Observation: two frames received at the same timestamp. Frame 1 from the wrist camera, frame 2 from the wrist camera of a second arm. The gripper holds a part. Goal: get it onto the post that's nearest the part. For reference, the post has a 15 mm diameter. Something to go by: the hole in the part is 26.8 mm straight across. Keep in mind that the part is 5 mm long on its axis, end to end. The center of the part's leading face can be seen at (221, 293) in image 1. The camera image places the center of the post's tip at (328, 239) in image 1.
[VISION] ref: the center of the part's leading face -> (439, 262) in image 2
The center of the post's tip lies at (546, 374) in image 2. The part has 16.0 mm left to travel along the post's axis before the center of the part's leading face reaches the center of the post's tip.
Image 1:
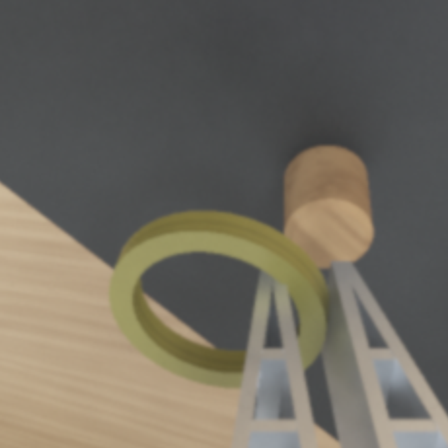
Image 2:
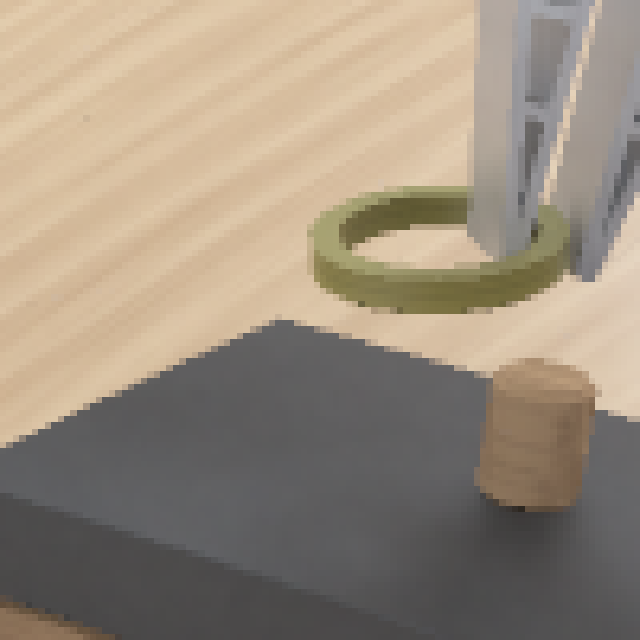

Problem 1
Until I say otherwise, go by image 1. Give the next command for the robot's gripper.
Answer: Tilt the part's rear end 9.1° right and 3.4° toward the camera, pivoting on its leading end. Shift the part 17.4 mm right. Then push it straight on.
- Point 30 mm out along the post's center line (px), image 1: (335, 365)
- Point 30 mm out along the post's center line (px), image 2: (580, 172)
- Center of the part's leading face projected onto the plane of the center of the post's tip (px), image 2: (424, 371)
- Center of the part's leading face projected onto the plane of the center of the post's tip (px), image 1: (225, 232)
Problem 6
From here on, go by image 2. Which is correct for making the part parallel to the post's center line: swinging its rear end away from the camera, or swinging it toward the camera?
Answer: Away
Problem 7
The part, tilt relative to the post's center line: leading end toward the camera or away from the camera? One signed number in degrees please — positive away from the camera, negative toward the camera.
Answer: 6.6
